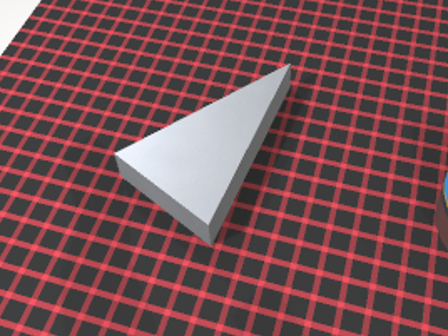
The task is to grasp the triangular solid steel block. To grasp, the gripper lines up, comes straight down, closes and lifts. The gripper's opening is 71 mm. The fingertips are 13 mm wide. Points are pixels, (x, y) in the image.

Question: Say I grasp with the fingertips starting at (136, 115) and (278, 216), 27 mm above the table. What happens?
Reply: The fingers miss it, and close on air.
